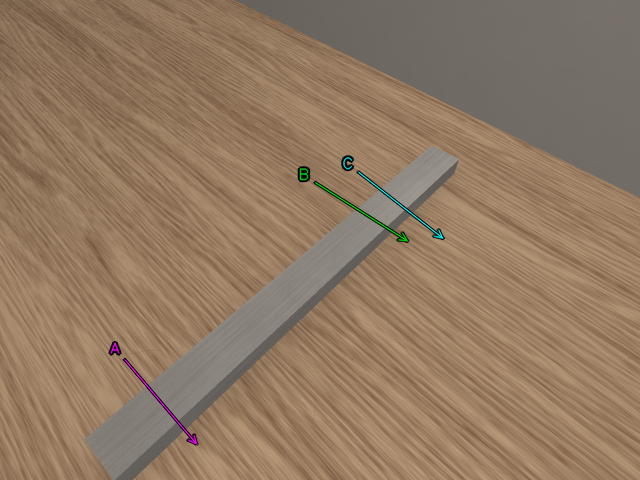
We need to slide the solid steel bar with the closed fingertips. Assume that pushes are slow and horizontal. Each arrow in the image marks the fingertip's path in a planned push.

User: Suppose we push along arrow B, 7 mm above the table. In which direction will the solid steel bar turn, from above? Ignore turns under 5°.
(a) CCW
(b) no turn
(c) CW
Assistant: c
